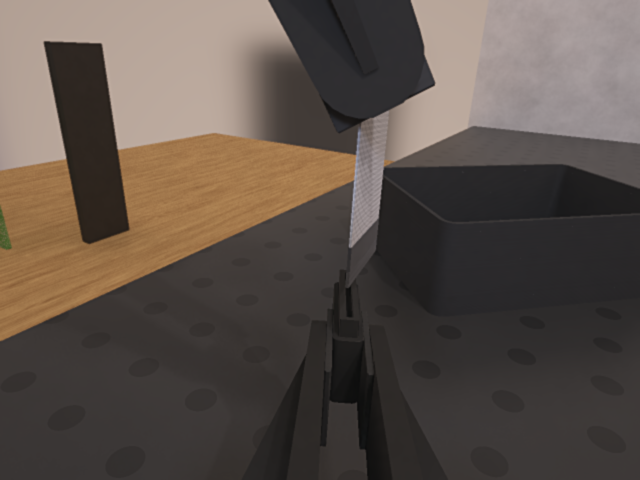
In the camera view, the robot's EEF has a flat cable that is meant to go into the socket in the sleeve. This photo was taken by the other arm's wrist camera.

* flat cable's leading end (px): [362, 266]
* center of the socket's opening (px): [348, 291]
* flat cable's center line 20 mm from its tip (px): [368, 193]
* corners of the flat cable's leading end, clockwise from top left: [372, 250], [375, 251], [348, 287], [345, 286]
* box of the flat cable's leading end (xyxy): [345, 250, 375, 287]
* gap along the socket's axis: 10.4 mm
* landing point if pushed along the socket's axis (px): [358, 302]
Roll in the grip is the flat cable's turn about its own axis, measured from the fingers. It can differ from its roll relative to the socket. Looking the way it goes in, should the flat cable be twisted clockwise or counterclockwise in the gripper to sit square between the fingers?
It should be twisted counterclockwise in the gripper.
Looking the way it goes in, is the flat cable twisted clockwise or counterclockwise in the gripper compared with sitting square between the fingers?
It's twisted clockwise in the gripper.
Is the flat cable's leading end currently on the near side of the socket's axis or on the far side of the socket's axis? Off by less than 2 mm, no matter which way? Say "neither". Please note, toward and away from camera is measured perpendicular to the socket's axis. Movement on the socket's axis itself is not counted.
near side
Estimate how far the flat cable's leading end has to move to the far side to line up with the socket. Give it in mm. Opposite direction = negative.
6.2
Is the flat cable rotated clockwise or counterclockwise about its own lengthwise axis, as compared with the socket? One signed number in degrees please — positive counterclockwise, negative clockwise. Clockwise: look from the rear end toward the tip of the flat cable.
-17
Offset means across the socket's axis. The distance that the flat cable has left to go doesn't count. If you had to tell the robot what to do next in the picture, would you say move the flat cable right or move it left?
I'd say move it left.
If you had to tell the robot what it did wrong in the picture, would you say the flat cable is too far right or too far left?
I'd say it's too far right.
